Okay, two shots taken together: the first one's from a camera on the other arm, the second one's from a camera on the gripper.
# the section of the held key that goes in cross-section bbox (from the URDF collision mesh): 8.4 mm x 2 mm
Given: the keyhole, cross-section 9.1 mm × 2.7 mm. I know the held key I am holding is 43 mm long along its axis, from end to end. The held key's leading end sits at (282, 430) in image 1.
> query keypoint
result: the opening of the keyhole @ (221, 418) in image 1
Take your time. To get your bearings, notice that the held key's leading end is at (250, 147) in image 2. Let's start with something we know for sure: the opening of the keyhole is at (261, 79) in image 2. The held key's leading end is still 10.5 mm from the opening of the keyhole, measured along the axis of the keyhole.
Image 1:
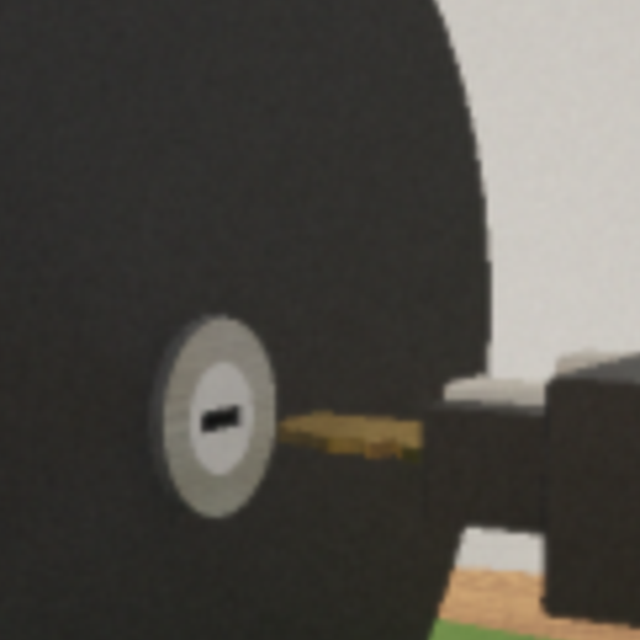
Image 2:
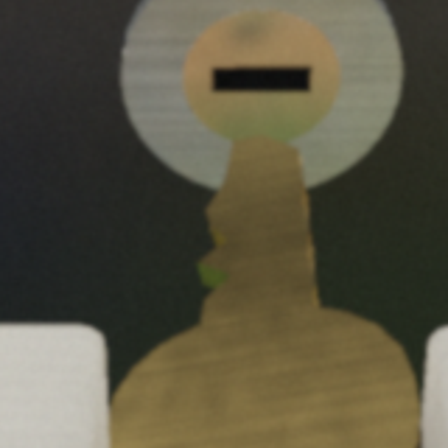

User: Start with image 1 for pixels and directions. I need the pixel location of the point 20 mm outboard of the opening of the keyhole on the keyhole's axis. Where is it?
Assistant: (349, 430)

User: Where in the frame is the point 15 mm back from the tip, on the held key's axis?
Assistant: (381, 439)

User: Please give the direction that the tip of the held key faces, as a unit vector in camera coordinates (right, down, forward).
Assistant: [-0.85, -0.18, 0.50]

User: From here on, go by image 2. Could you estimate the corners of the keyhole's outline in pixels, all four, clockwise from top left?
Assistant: (211, 66), (311, 65), (310, 91), (211, 92)

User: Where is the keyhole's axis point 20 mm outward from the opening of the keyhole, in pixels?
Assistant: (269, 208)

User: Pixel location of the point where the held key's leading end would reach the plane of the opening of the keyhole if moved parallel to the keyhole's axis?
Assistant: (247, 84)

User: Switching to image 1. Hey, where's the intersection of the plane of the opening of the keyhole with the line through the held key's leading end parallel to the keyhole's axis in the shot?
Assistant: (216, 424)

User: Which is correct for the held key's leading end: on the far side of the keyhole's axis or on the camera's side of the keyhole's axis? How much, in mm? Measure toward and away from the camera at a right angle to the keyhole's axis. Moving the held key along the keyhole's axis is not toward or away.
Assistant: Camera's side, 1.2 mm

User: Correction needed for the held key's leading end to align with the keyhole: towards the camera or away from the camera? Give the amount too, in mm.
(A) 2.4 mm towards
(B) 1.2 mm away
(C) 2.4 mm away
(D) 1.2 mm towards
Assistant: B

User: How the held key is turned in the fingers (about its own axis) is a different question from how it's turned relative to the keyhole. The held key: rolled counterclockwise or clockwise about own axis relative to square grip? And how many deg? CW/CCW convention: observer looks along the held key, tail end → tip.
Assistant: Counterclockwise, 12 degrees

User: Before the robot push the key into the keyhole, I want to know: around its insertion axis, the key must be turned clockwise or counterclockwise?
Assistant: Clockwise

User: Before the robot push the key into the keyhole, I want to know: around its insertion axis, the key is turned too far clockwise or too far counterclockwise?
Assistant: Too far counterclockwise

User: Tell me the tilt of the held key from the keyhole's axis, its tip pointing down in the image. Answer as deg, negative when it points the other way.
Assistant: 0

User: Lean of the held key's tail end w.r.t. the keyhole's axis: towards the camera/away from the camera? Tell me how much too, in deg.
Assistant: 0 degrees

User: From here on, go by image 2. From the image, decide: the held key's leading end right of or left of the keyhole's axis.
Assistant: Left

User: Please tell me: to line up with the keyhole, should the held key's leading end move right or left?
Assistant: Right

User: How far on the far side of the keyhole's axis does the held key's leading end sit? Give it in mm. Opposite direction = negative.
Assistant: 0.5
